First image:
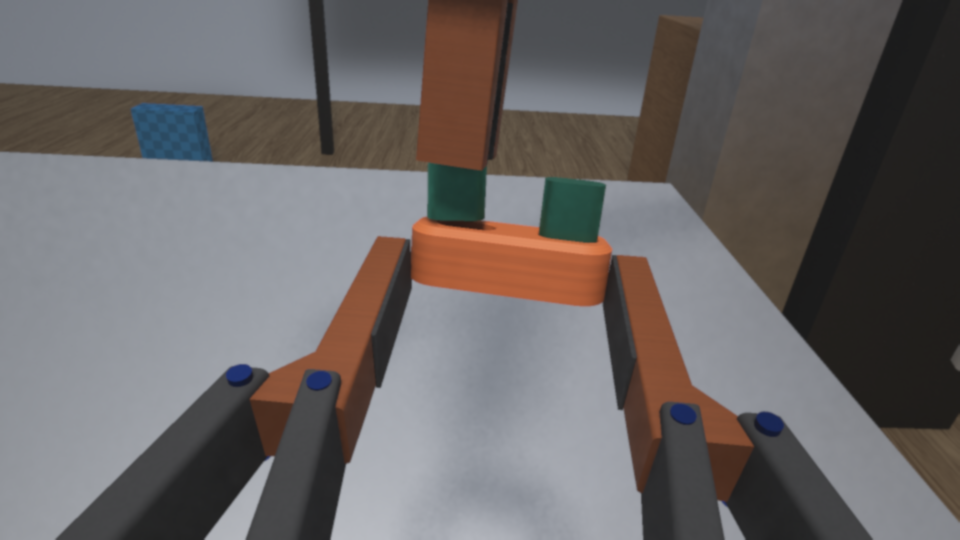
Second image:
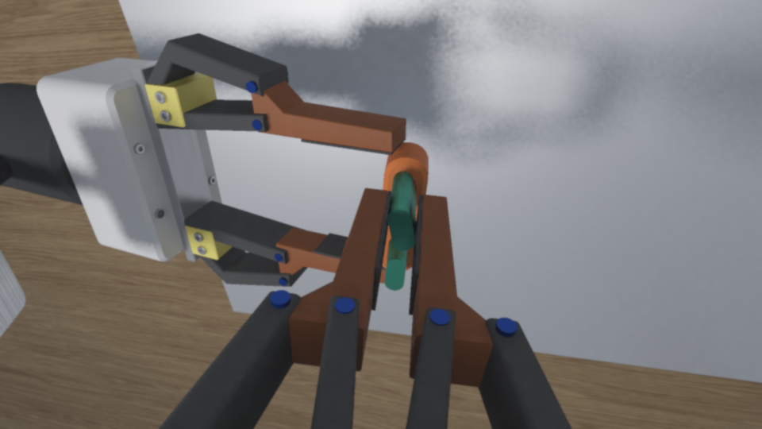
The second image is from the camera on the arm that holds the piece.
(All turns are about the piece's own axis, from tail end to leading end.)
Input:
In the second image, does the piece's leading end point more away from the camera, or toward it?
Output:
Away

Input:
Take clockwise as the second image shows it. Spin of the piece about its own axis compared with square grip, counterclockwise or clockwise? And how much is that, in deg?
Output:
15° counterclockwise

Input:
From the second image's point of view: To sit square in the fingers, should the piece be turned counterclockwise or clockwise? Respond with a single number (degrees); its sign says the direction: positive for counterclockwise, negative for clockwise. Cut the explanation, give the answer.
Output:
-15
